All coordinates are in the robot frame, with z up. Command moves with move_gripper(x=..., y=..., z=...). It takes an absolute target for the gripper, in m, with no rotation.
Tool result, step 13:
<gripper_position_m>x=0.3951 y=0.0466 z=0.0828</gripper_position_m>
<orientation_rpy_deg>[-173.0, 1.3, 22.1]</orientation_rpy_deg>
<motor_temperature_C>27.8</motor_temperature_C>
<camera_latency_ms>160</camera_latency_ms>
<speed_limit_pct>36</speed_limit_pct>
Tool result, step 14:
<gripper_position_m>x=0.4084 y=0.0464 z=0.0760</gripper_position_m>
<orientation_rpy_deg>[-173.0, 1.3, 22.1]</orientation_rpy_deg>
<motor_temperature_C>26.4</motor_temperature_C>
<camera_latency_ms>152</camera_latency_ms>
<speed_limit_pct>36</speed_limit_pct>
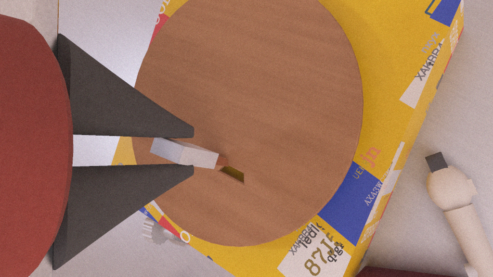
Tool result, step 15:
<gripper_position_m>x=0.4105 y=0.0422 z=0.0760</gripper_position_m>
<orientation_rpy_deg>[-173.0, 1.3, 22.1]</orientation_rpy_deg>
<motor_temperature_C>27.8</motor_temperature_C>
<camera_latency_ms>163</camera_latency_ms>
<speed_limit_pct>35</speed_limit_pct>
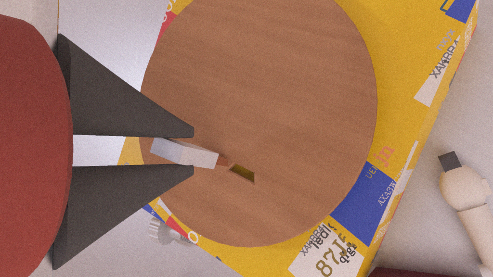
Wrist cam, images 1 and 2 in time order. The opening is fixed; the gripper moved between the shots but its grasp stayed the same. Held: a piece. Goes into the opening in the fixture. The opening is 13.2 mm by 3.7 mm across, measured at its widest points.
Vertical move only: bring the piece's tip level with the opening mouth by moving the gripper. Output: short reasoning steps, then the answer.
Now at x=0.4105 y=0.0422 z=0.0760
Move by x=0.0000 y=0.0000 z=-0.0003
x: 0.4105 + 0.0000 = 0.4105
y: 0.0422 + 0.0000 = 0.0422
z: 0.0760 - 0.0003 = 0.0757
Final answer: move_gripper(x=0.4105, y=0.0422, z=0.0757)
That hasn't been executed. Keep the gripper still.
move_gripper(x=0.4105, y=0.0422, z=0.0760)
